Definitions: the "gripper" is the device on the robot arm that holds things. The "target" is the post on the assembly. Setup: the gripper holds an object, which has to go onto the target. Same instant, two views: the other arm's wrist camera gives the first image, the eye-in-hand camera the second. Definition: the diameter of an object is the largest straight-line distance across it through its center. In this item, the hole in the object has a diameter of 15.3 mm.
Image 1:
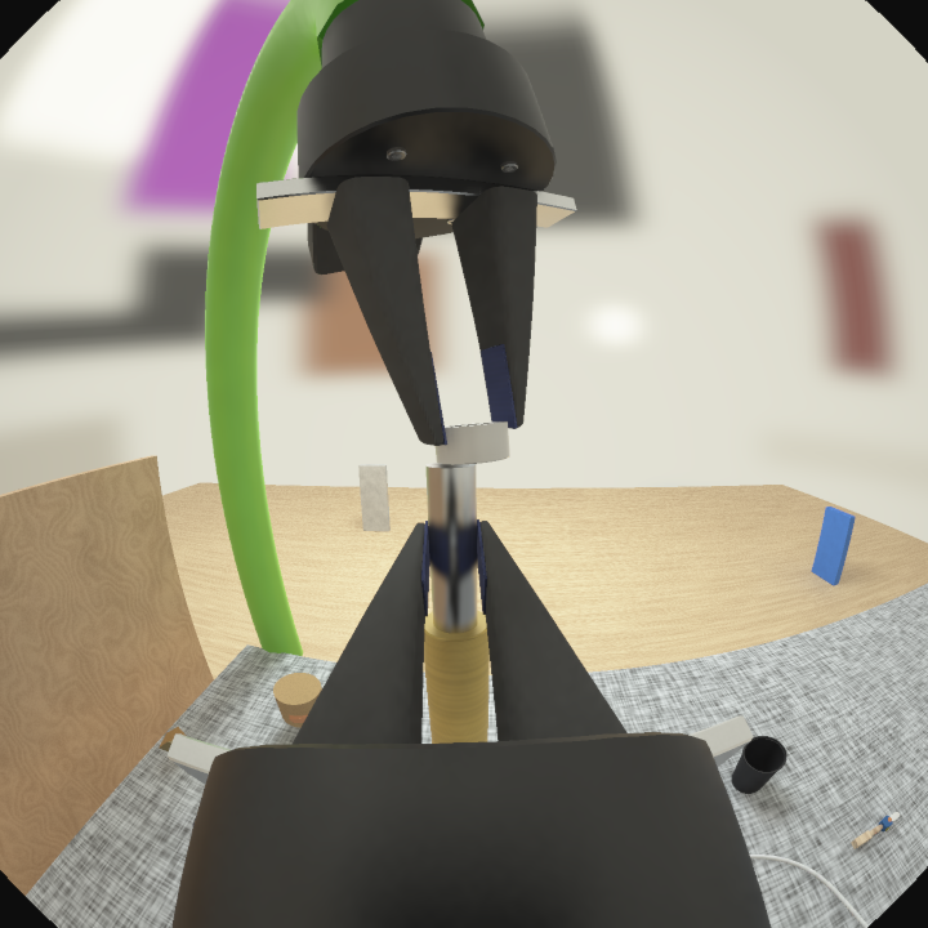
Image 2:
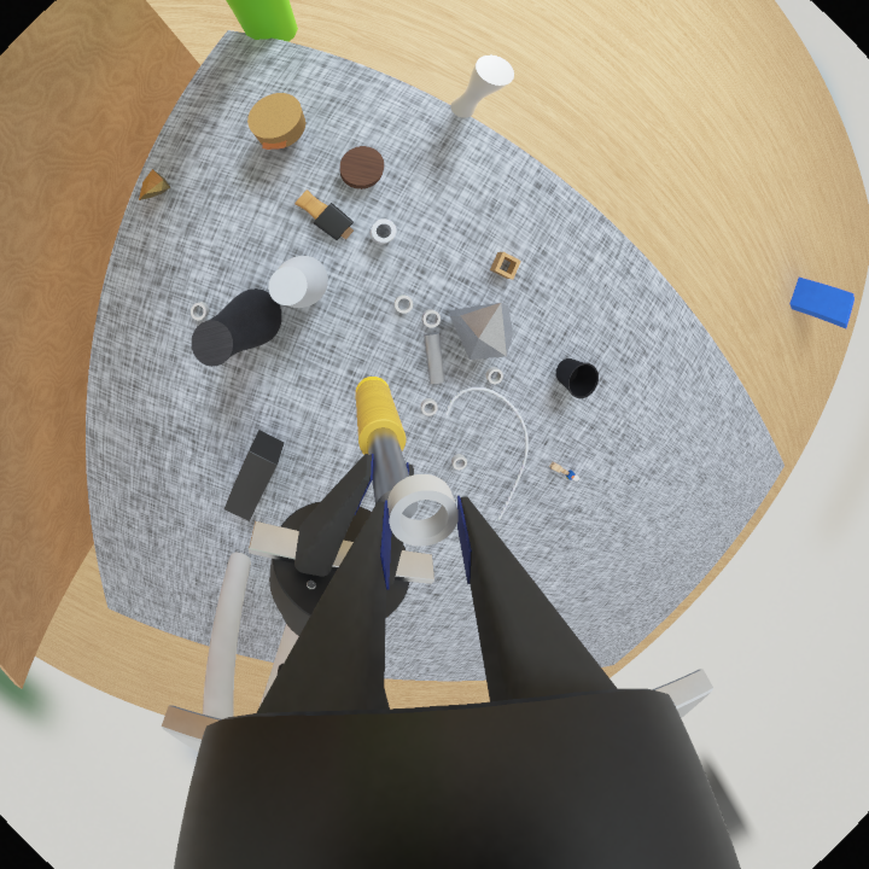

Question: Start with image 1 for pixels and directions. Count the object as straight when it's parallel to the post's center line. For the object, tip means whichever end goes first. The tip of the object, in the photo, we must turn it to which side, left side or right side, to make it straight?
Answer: left
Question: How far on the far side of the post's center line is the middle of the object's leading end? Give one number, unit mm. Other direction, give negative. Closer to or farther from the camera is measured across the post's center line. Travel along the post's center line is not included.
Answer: 4.5
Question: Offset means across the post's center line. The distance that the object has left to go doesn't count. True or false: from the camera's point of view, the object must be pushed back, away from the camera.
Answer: False
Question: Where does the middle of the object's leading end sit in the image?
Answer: (473, 459)
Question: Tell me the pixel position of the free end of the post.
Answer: (450, 464)
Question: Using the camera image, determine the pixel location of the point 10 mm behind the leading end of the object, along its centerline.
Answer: (470, 425)
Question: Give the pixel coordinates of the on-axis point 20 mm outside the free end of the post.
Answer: (449, 394)
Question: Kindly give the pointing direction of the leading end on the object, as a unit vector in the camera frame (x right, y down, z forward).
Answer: [0.09, 0.99, 0.13]
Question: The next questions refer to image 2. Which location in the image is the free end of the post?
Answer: (397, 506)
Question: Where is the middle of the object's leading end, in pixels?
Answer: (420, 501)
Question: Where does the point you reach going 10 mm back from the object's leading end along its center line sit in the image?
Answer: (424, 519)
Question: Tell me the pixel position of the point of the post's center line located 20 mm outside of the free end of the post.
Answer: (406, 546)
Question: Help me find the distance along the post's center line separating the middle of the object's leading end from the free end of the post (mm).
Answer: 0.8 mm
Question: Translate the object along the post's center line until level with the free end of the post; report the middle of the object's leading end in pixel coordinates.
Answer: (419, 500)
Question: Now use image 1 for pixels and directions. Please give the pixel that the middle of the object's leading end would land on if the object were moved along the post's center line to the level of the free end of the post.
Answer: (473, 462)
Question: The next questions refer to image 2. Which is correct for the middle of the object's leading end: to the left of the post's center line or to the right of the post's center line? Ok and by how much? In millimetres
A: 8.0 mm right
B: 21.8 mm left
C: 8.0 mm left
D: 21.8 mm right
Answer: A
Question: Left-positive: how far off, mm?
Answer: -8.0 mm
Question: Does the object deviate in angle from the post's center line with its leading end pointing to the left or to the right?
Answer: right
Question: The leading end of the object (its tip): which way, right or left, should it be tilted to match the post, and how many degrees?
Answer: Left, 3°
